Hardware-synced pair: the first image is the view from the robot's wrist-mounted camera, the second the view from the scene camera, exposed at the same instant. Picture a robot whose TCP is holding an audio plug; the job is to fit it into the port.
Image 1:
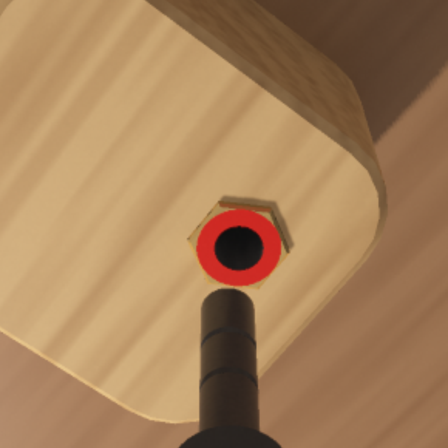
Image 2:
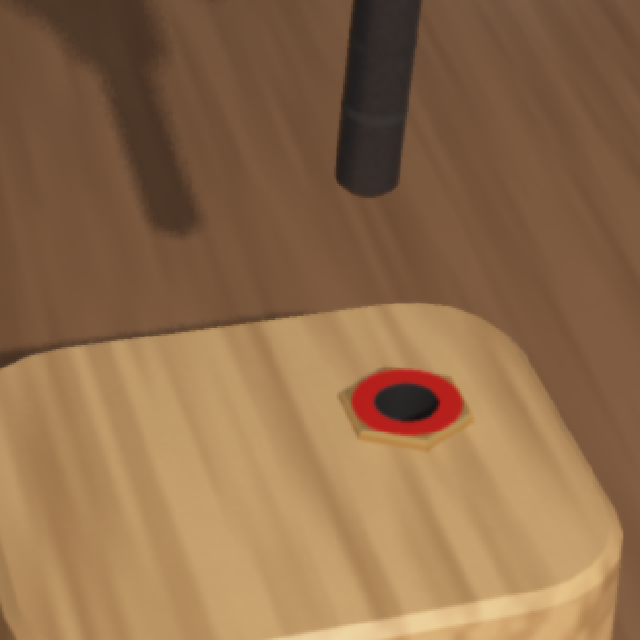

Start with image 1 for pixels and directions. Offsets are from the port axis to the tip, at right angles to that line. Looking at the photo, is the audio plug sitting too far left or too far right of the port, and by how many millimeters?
Too far left, 1.6 mm
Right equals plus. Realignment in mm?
1.6 mm
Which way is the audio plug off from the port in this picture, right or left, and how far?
Left, 1.6 mm
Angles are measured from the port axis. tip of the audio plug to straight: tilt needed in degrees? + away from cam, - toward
+5°
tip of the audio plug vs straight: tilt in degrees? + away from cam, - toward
-5°
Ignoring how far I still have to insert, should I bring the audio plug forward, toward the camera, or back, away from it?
I should bring it back.
